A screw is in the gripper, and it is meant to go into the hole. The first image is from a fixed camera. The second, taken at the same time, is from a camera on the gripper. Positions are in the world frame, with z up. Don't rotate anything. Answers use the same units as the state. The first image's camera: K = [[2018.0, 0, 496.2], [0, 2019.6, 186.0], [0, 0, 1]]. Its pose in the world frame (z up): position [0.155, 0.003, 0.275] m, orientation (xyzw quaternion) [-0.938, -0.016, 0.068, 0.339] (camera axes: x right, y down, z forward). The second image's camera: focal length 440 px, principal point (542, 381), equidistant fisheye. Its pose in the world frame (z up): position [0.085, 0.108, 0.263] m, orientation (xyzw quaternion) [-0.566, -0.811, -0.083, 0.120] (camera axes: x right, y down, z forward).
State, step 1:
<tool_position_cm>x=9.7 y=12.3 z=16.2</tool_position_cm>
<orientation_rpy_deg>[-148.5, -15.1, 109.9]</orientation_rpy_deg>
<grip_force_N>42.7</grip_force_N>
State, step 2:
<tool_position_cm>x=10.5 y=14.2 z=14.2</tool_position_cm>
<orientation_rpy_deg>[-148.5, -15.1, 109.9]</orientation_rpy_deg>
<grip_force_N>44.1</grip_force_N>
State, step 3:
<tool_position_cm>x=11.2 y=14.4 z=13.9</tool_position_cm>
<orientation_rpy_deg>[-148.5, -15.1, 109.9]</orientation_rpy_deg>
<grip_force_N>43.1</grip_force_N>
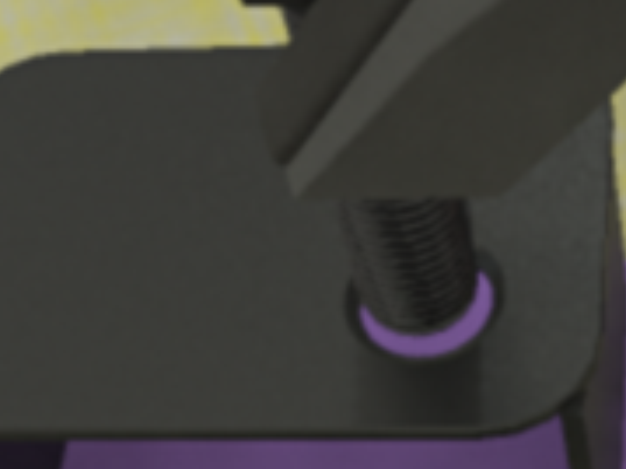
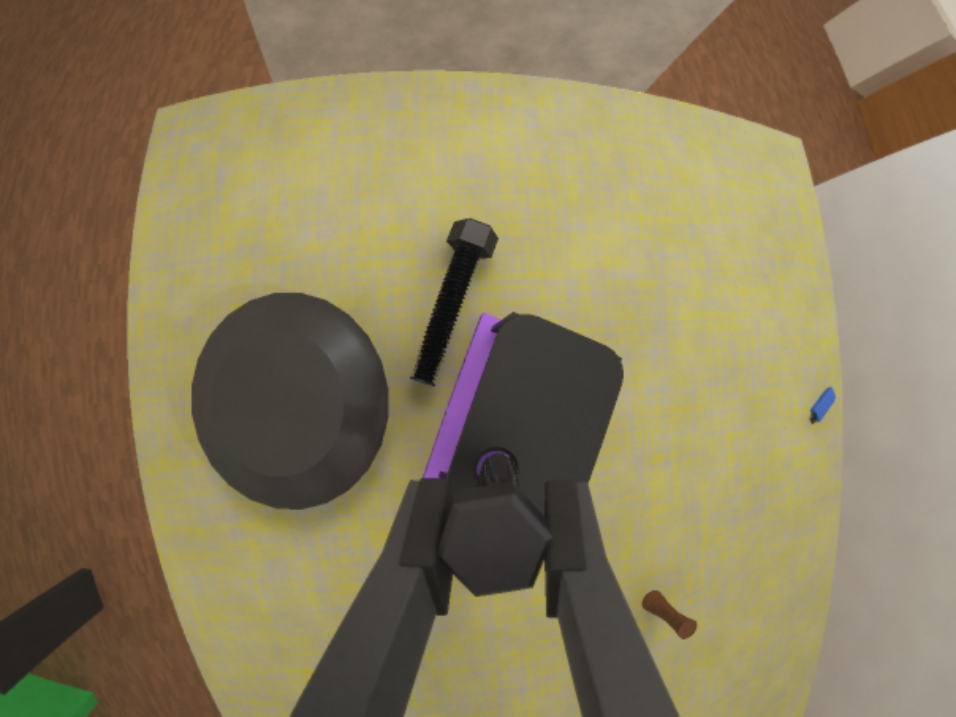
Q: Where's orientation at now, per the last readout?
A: [-148.5, -15.1, 109.9]
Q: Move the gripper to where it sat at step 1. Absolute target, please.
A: x=9.7 y=12.3 z=16.2
